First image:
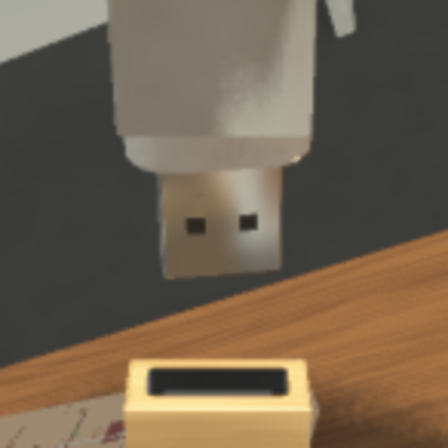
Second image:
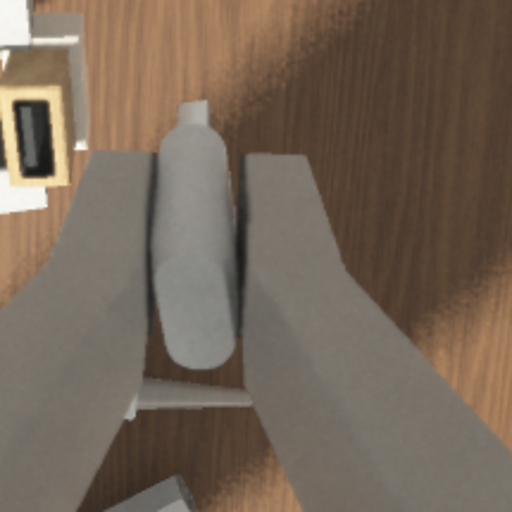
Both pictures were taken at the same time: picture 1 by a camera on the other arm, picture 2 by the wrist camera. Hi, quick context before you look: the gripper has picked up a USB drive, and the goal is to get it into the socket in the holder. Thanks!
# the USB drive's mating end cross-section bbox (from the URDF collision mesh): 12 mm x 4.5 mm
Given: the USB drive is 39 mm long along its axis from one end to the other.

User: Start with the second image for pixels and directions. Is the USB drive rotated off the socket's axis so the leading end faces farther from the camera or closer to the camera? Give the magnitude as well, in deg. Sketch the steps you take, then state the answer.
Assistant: If it were straight, the USB drive would be seen about 29° from end-on
It's seen about 28° from end-on
Its back end leans 29 - 28 = 1° closer to the camera, so its leading end points farther from the camera
Answer: farther, 1°
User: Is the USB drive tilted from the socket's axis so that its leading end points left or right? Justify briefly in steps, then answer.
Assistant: Leading end at (199, 138)
30 mm back along its center line: (196, 263)
If it were straight, that would be at (208, 266)
The difference has a component of 12.3 px left
At about 8.67 px/mm, that's 12.3 / 8.67 = 1.4 mm
Its back end leans asin(1.4 / 30) = 3° that way, so its leading end points right
Answer: right
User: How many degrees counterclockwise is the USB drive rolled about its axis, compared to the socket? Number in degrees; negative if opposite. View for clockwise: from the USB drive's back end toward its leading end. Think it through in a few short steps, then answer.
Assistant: Across its leading end, its midline runs from (183, 140) to (214, 137)
Matched to the socket, that would run from (183, 138) to (215, 138)
So it's rolled about 7° counterclockwise
Answer: +7
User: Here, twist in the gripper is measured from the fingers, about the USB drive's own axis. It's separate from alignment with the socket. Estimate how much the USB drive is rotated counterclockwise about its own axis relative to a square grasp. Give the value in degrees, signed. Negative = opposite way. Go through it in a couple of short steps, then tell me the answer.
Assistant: Across its leading end, its midline runs from (183, 140) to (214, 137)
Square in the fingers, that would run from (183, 138) to (215, 139)
So it's rolled about 9° counterclockwise
Answer: +9
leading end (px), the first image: (219, 265)
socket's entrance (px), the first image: (217, 381)
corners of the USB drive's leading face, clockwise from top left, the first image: (160, 260), (273, 251), (280, 271), (164, 280)
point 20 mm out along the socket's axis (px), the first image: (217, 161)
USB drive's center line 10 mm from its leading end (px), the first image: (218, 173)
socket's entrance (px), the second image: (34, 139)
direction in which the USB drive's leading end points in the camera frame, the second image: [0.01, -0.51, 0.86]
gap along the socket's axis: 0.4 mm
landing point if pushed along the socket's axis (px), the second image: (199, 137)
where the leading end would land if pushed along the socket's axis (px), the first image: (219, 269)
